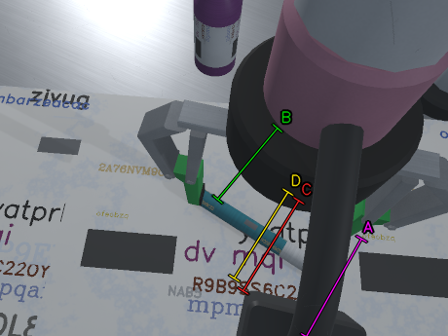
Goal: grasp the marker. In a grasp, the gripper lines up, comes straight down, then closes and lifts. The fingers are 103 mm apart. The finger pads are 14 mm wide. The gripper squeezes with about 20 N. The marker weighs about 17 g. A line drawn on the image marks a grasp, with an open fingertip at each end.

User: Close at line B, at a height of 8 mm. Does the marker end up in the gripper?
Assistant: No
